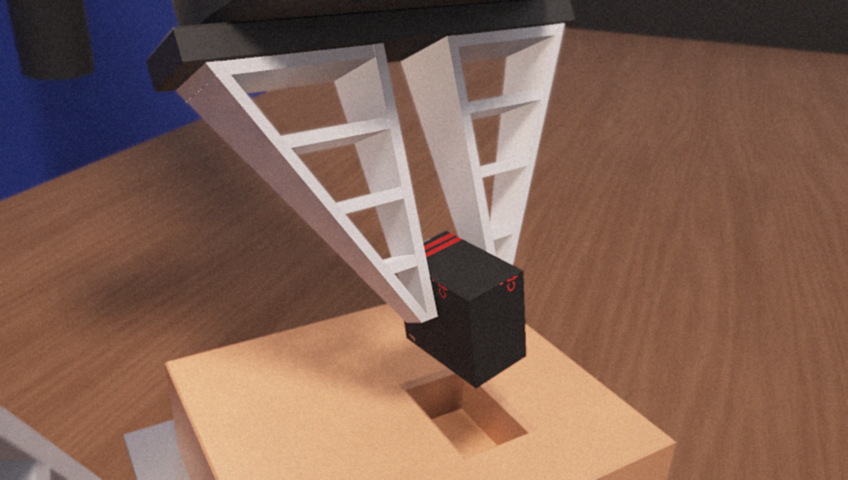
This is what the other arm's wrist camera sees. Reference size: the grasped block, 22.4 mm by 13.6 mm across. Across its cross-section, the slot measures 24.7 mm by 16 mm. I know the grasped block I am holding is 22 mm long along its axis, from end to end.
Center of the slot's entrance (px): (465, 406)
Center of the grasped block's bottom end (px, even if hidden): (464, 349)
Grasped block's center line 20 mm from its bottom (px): (457, 268)
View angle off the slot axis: 51.4°
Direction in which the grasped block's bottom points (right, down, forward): [0.10, 0.86, 0.50]
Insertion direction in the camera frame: [-0.04, 0.90, 0.44]
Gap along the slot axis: 0.0150 m
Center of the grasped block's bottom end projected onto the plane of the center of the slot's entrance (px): (460, 407)
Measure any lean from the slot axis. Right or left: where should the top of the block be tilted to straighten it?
right
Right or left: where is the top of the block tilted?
left
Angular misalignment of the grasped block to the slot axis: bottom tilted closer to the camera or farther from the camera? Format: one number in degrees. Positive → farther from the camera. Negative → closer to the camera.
4.9
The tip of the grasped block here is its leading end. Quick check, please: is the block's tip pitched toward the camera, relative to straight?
No
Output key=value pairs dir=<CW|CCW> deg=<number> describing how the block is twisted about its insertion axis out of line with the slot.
dir=CCW deg=7.9
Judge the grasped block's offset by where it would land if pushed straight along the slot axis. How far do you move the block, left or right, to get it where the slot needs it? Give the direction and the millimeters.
1.0 mm right
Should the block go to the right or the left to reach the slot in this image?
The right
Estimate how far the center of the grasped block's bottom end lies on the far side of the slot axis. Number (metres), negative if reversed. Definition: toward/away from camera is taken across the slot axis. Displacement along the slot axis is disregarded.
-0.0004
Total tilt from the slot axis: 8.8°
